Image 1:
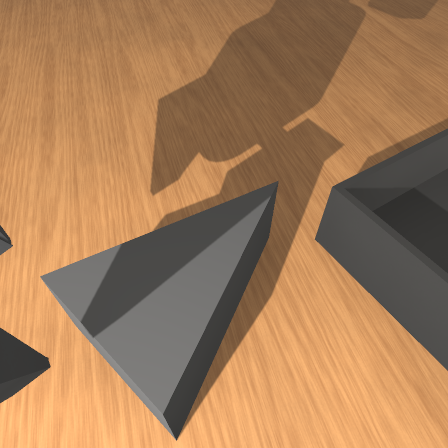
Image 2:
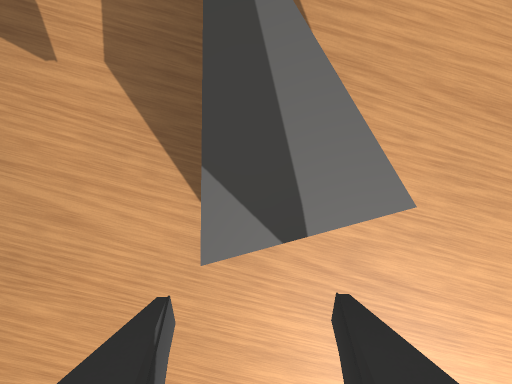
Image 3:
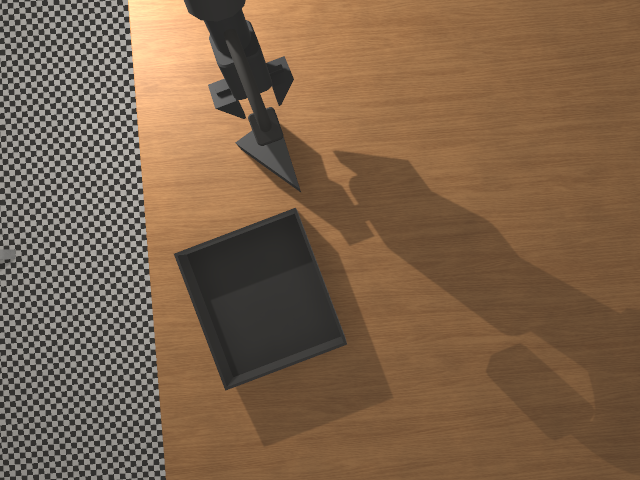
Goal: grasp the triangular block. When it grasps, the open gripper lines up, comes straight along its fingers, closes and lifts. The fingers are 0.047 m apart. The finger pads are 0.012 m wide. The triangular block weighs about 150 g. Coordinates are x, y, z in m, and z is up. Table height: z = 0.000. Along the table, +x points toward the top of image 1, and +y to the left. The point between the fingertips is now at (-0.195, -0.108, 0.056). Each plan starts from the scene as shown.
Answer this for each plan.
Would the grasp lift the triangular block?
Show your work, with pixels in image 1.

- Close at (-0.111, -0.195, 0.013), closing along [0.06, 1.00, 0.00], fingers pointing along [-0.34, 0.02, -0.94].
Open fingertips: (214, 205) and (296, 209)
Their height above the table: 0.013 m
Way in: clear.
Between the pads: nothing. They close 0.006 m to the side of it.
Answer: No

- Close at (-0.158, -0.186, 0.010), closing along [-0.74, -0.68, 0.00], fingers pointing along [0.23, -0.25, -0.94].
Open fingertips: (211, 253) and (278, 315)
Their height above the table: 0.010 m
Way in: a finger hits the triangular block at (175, 229).
Answer: No

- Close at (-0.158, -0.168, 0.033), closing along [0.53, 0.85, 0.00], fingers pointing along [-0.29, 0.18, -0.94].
Open fingertips: (161, 232) and (249, 278)
Their height above the table: 0.033 m
Way in: clear.
The fingers overlap it by 0.015 m from their tips.
Width at the pads: 0.036 m
Once gripped, the pads press on it about 20° from head-on.
Weight: about 150 g
Center of mass: (175, 299)
The pads can hold that.
Answer: Yes
